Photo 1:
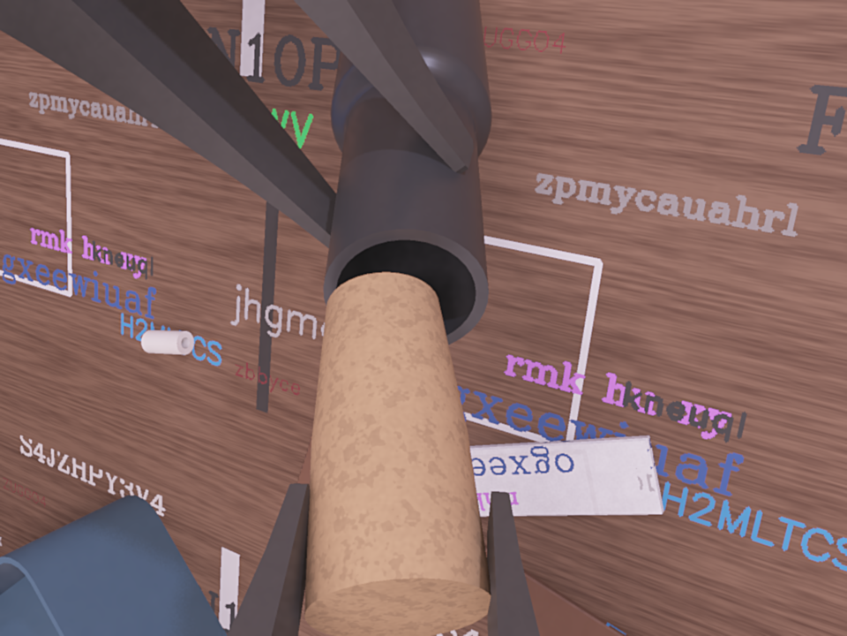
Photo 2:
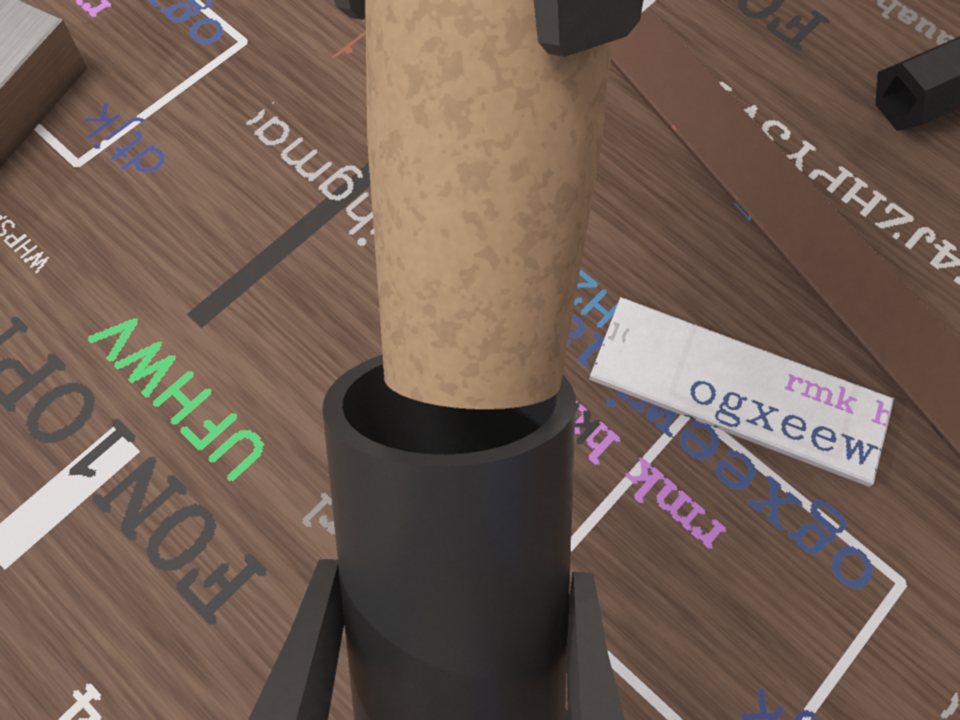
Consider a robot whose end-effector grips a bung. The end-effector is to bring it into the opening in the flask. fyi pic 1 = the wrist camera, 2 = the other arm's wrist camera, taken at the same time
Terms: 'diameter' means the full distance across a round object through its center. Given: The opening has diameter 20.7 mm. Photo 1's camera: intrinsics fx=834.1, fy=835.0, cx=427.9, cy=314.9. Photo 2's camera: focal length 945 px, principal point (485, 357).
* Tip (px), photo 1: (382, 308)
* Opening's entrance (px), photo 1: (406, 295)
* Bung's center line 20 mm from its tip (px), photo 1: (389, 430)
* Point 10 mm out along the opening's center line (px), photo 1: (404, 343)
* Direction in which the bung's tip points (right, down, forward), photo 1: [-0.08, -0.80, 0.60]
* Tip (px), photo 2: (472, 379)
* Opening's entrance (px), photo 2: (449, 397)
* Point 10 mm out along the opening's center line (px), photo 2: (446, 302)
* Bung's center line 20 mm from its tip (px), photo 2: (483, 161)
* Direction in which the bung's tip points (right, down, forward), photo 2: [-0.05, 0.96, 0.27]
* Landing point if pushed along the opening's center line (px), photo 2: (473, 409)
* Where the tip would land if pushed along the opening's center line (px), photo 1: (383, 294)
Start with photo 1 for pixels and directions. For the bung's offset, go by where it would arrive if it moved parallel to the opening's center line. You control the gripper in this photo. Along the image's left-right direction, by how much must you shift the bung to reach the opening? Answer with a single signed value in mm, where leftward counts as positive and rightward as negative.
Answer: -3.3 mm
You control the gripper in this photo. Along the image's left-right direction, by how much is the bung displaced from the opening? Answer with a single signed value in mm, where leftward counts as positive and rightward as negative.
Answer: +3.3 mm
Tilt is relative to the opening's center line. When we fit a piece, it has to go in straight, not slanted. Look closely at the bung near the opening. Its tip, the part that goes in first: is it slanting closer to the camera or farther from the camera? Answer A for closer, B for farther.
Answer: A
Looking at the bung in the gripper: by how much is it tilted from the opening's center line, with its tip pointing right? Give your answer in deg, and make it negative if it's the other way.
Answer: -5
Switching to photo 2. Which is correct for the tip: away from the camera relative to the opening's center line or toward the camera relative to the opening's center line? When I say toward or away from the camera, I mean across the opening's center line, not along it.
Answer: Toward
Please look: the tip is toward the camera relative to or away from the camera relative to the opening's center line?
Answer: Toward
